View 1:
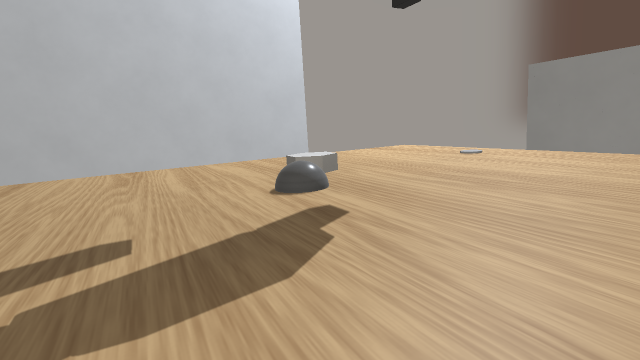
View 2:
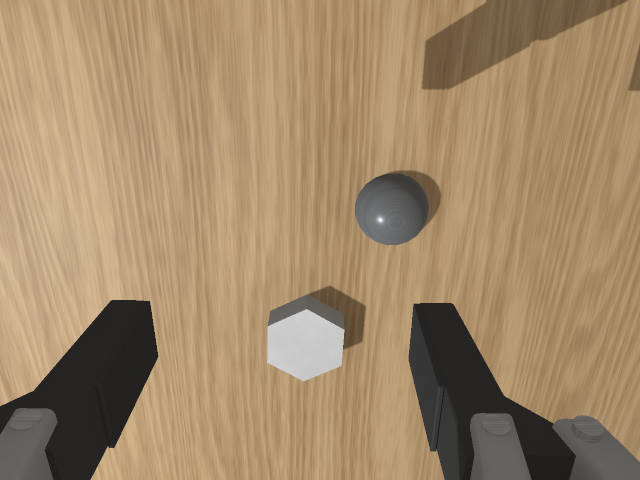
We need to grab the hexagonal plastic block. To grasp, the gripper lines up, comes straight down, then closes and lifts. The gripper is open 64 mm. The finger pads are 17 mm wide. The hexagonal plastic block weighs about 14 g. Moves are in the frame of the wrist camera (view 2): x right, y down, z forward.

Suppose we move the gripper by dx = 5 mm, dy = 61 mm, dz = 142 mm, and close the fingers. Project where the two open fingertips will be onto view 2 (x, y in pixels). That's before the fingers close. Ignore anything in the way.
(252, 397) and (373, 398)

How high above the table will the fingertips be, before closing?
6 mm

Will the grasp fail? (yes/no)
yes

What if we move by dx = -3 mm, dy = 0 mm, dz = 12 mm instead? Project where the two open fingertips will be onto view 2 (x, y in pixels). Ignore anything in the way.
(156, 321) and (390, 323)

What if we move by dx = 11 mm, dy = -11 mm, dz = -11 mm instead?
(187, 287) and (467, 289)

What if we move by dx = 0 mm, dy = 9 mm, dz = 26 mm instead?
(182, 342) and (395, 344)

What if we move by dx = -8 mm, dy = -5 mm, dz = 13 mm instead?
(140, 304) and (372, 306)

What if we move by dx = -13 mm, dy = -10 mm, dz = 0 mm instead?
(101, 289) and (357, 292)

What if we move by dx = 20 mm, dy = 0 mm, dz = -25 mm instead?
(214, 350) and (532, 353)

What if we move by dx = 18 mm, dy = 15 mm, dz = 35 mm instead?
(248, 357) and (448, 359)
